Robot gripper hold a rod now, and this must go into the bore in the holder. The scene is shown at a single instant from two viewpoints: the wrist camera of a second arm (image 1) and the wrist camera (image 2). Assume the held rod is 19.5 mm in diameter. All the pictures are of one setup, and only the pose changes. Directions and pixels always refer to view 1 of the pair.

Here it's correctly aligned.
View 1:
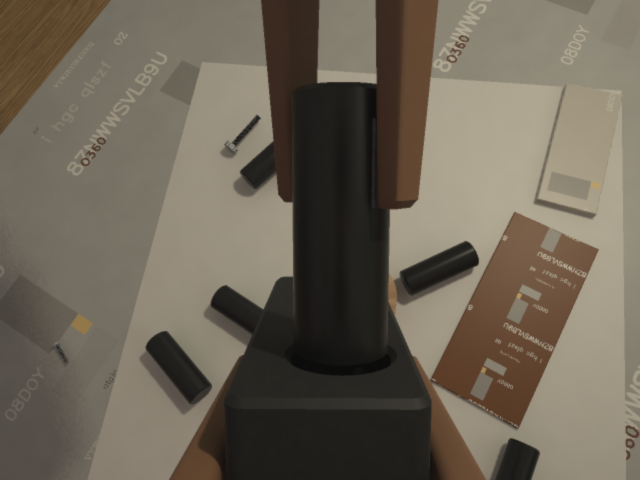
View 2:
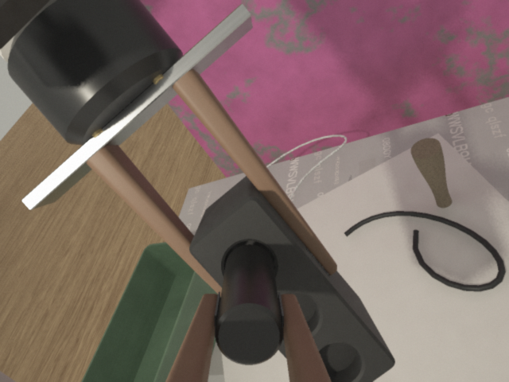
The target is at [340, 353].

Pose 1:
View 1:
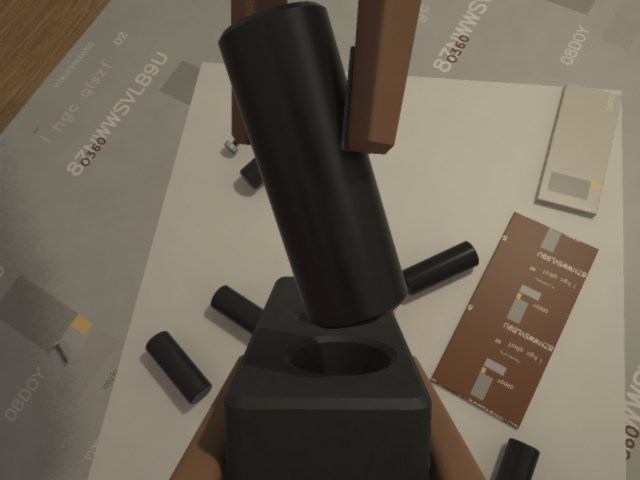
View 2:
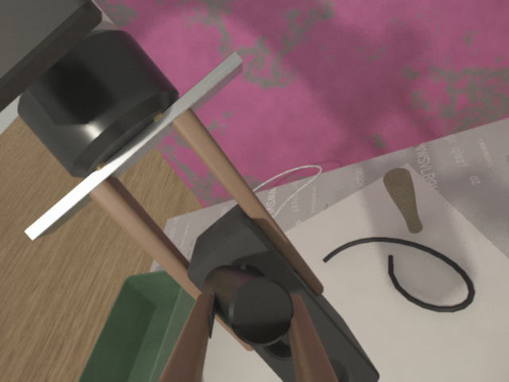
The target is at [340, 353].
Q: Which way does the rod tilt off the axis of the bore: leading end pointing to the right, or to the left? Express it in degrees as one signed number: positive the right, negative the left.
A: 17
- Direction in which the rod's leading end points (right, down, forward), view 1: [0.29, 0.94, 0.18]

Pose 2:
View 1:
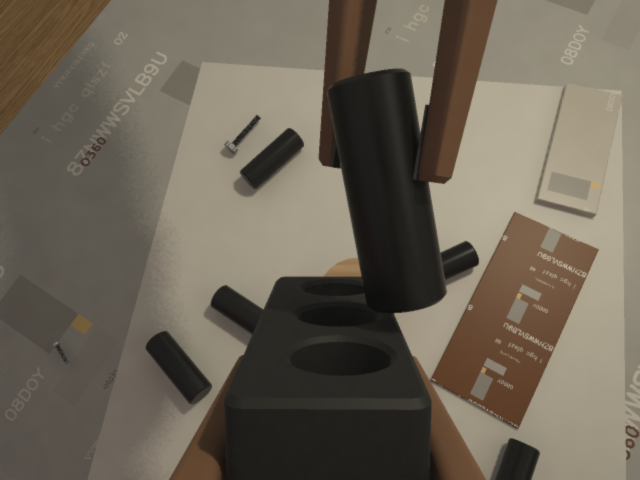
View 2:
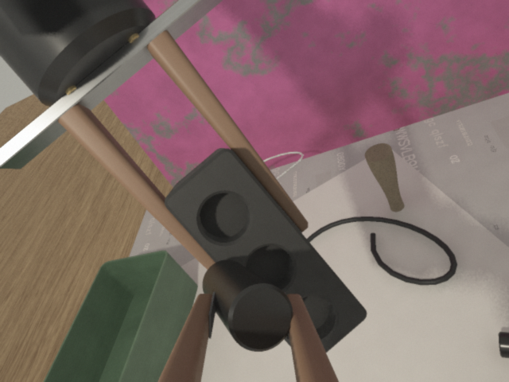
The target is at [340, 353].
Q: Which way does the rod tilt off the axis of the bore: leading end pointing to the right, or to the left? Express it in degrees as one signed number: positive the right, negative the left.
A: 11
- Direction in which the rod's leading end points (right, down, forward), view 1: [0.19, 0.97, 0.14]

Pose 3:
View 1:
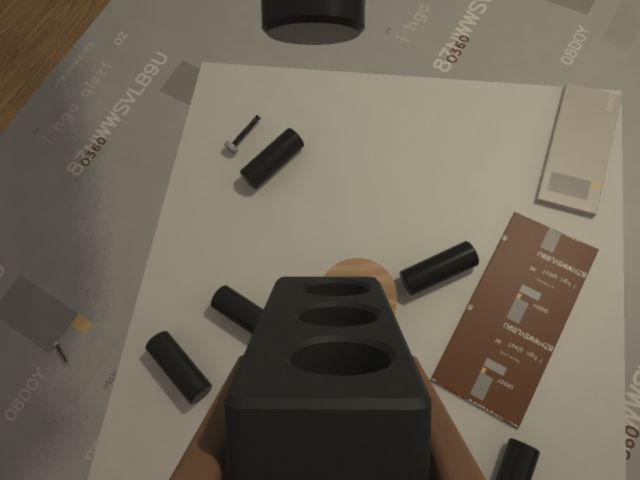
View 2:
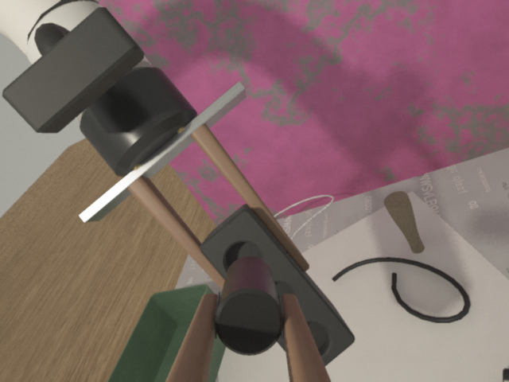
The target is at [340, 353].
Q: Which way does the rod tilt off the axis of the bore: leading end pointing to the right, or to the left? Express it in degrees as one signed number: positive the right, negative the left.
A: 0
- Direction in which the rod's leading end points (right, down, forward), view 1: [0.00, 0.99, 0.14]

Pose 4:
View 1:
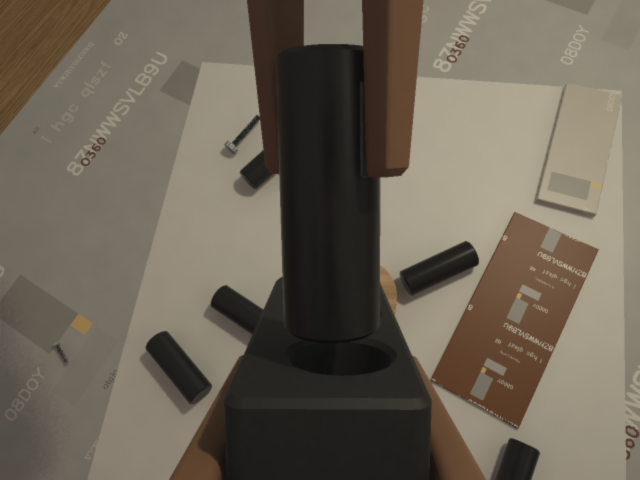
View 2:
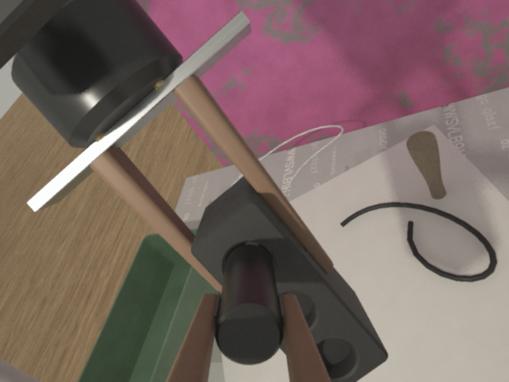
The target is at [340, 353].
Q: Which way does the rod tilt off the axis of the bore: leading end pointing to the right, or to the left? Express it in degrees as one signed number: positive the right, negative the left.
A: 1
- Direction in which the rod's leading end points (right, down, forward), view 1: [0.02, 0.98, 0.18]
